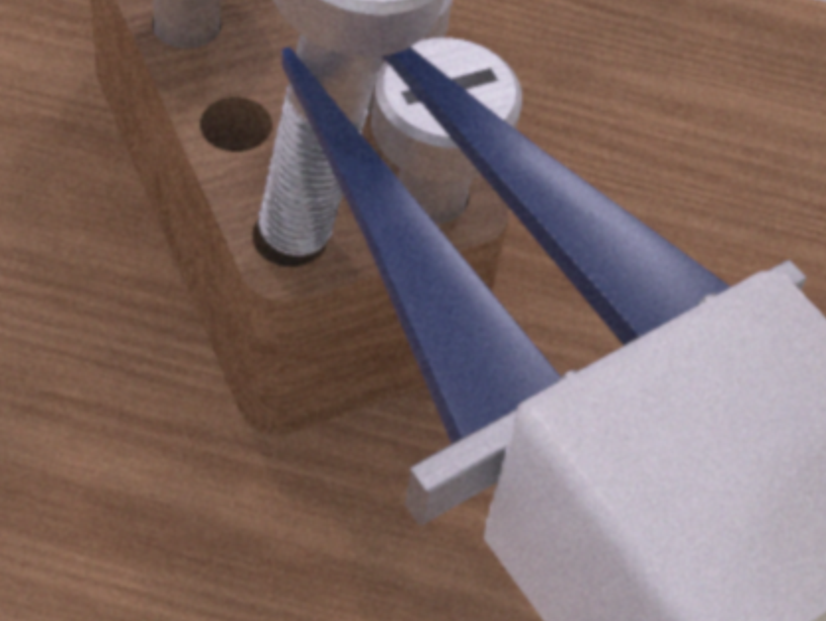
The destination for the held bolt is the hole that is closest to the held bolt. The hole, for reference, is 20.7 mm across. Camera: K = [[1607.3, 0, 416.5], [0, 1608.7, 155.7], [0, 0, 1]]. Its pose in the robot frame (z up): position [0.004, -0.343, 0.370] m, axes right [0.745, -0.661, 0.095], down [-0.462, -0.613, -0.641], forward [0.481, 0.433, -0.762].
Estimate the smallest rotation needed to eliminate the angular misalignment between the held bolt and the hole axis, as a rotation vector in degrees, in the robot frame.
[-7, -2, 0]

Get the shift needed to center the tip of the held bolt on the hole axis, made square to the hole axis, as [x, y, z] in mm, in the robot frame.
[0.4, 2.2, 0.0]

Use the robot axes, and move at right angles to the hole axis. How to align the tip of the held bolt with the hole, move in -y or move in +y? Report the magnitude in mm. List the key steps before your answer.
Move right ≈ -1.2 mm, along [0.75, -0.66, 0.00]
Move away from the camera ≈ 1.9 mm, along [0.66, 0.75, 0.00]
y: -1.2 × -0.66 + 1.9 × 0.75 = 2.2 mm
So: +y, 2.2 mm

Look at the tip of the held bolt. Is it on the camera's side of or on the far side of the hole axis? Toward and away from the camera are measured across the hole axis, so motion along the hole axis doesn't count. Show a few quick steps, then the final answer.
Bottom at [295, 225], hole at [290, 236]
Gap along the axis ≈ 7.3 mm
Pushed straight in, it lands at [294, 241]
Its miss has a component of 5.7 px towards the camera
Scale that way ≈ 2.98 px/mm
Offset = 5.7 / 2.98 = 1.9 mm
So: camera's side

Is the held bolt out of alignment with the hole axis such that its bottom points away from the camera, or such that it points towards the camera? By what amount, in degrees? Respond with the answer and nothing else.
away, 4°

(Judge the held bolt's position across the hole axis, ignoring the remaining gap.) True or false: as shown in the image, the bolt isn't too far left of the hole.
True
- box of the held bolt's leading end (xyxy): [261, 197, 329, 254]
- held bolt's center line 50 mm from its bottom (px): [324, 112]
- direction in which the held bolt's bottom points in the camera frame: [-0.20, 0.57, 0.79]
